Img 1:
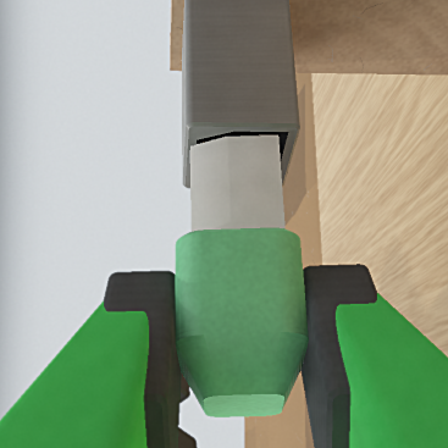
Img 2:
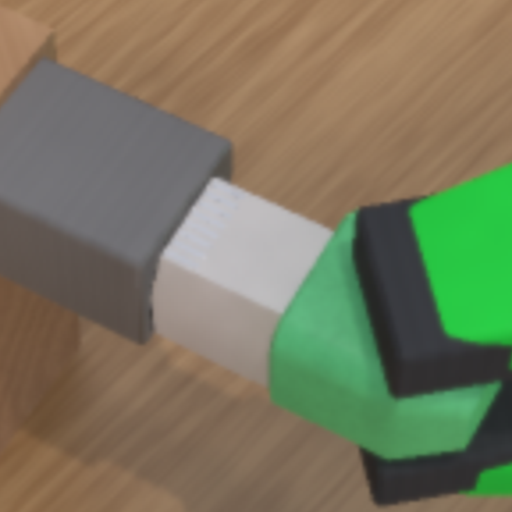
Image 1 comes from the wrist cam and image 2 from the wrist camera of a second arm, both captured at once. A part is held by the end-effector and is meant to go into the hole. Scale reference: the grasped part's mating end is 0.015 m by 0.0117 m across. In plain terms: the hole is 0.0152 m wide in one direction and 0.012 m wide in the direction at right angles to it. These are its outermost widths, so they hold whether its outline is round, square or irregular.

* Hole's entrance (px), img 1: (238, 159)
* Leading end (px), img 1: (233, 162)
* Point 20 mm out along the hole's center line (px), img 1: (244, 297)
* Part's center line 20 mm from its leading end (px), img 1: (239, 300)
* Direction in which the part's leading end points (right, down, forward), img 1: [-0.03, -0.86, 0.51]
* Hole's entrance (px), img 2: (188, 246)
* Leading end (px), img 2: (187, 246)
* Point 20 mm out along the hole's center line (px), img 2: (366, 330)
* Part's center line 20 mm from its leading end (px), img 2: (366, 330)
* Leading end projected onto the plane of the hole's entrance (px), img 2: (186, 246)
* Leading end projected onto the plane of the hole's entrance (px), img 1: (233, 161)
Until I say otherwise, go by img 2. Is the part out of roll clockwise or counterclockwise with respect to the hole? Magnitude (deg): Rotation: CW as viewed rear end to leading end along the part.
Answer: 5° counterclockwise
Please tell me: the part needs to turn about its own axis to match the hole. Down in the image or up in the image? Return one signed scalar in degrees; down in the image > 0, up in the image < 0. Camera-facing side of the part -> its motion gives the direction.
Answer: -5
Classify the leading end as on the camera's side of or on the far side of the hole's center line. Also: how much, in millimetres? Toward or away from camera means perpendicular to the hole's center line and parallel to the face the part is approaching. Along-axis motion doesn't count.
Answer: 0.8 mm to the camera's side
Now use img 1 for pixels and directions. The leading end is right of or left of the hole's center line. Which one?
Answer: Left
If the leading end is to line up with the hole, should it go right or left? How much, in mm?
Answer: 0.6 mm right
